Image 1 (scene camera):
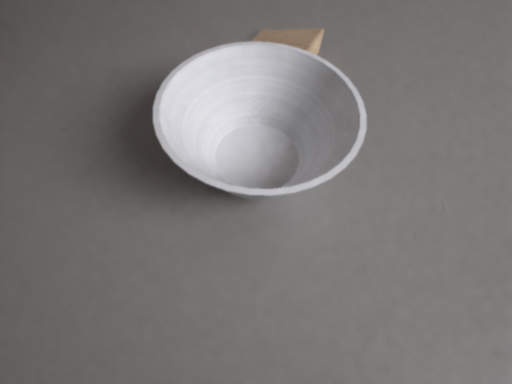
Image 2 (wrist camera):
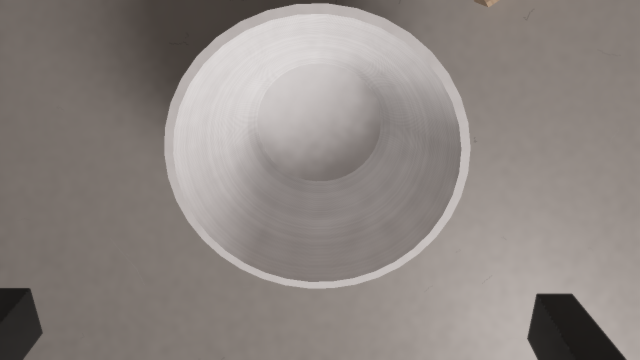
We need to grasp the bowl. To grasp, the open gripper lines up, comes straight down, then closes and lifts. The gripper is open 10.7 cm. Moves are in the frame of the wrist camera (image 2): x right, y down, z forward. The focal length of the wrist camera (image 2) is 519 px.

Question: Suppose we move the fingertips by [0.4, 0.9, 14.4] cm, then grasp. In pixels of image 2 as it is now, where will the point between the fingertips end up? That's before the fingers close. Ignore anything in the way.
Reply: [310, 257]

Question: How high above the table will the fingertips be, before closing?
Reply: 2.3 cm

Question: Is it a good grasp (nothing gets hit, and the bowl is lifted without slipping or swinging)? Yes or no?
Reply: No

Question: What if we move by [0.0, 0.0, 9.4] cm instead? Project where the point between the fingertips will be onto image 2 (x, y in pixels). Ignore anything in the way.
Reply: [299, 253]

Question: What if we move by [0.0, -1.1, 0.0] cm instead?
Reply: [282, 265]

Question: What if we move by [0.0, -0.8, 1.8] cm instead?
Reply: [287, 264]
